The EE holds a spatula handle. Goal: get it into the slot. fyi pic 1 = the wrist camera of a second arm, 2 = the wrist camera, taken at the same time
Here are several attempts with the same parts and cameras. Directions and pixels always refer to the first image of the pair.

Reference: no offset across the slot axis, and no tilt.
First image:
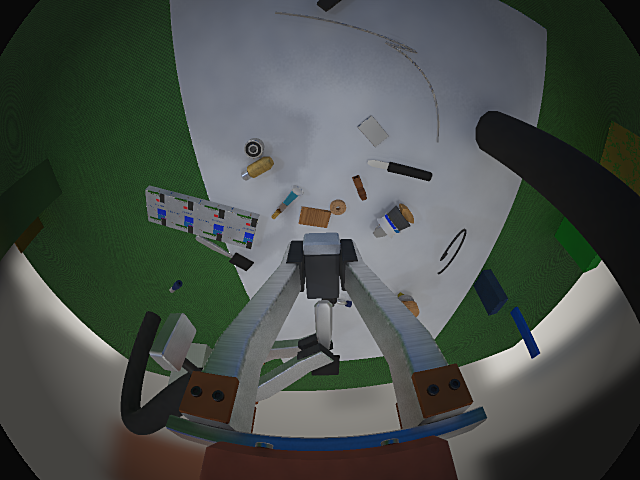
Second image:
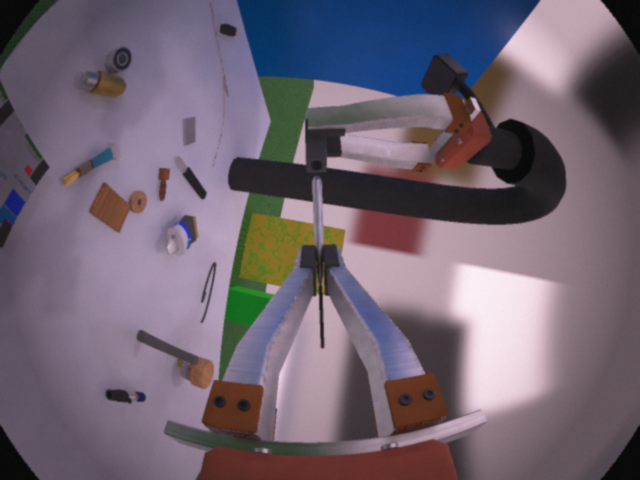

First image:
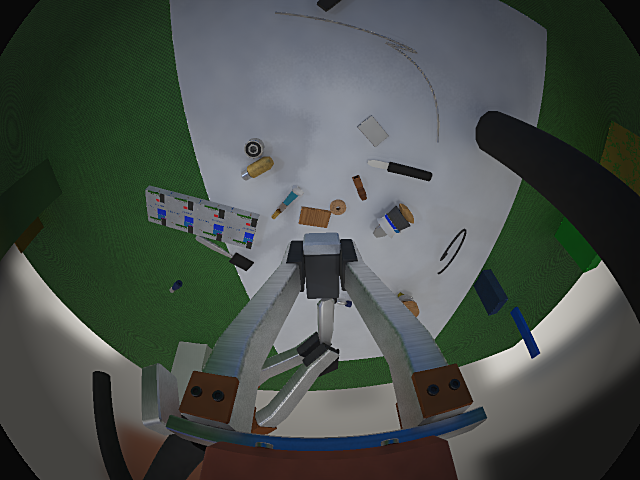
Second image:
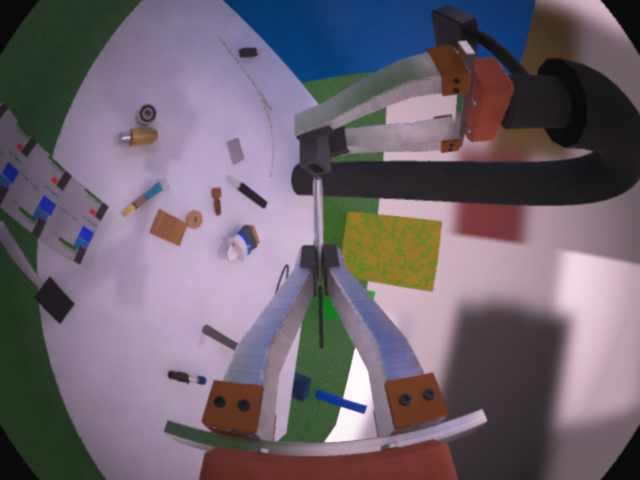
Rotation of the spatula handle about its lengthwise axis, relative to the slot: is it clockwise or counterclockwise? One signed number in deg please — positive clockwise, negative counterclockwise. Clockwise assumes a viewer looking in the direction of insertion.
25
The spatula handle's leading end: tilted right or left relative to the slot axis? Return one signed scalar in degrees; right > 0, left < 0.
1
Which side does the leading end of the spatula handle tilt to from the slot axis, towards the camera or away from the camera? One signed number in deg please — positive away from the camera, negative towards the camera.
0
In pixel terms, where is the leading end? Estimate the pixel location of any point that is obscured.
(325,299)
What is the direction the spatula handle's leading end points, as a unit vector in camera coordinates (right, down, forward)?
[-0.01, -0.88, -0.47]

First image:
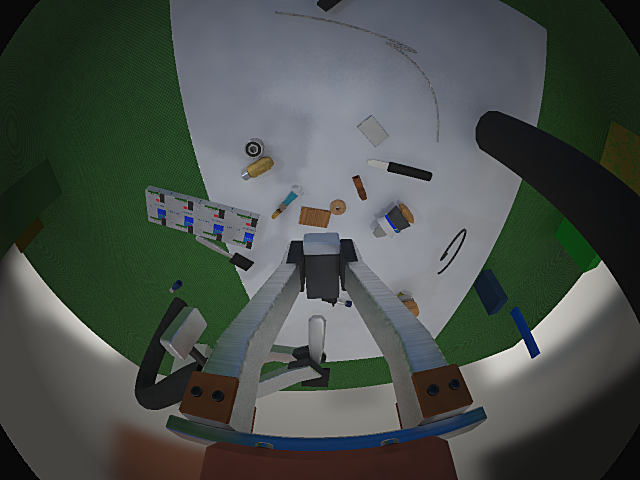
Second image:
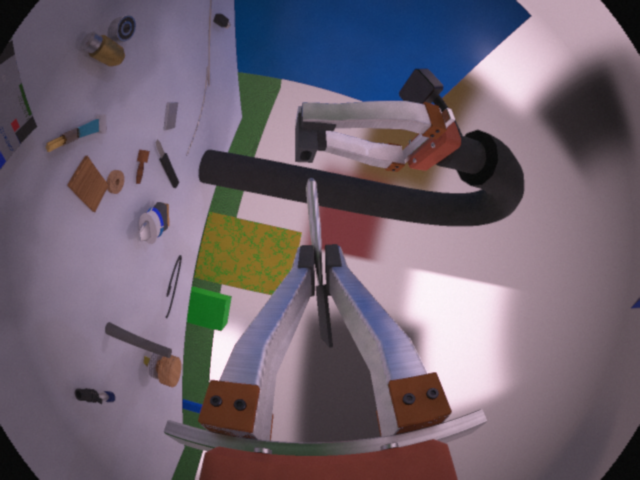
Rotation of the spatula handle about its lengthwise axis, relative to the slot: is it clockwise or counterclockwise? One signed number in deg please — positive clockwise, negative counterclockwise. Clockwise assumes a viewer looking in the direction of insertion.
-1
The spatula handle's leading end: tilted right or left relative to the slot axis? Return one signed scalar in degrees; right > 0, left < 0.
4
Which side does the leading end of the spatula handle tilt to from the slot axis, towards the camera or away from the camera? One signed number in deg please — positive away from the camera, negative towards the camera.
3
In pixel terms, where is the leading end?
(317,316)
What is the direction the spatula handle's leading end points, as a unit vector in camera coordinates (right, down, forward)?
[0.04, -0.91, -0.42]

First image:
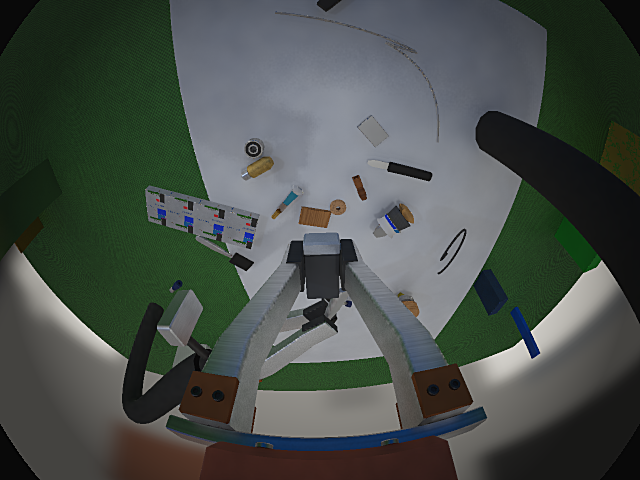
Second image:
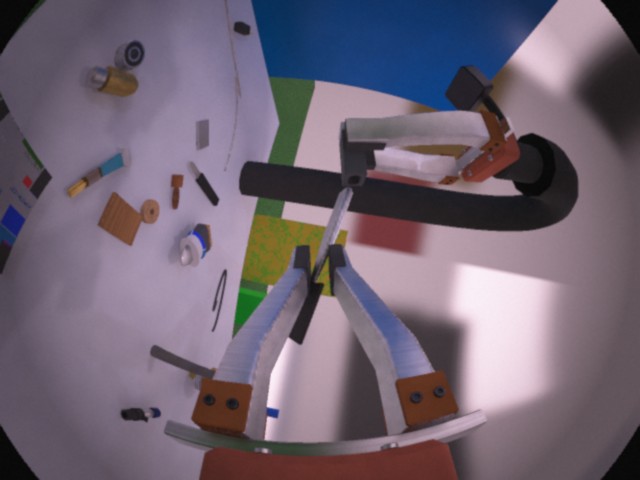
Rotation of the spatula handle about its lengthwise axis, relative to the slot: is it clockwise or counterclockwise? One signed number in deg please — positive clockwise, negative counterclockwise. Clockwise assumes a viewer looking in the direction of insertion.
27
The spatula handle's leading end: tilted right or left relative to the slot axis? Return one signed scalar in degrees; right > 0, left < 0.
13
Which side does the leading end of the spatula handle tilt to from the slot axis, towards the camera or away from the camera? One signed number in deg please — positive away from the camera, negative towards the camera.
-22
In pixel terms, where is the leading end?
(344,289)
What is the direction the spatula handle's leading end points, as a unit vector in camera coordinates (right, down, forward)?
[0.17, -0.63, -0.75]
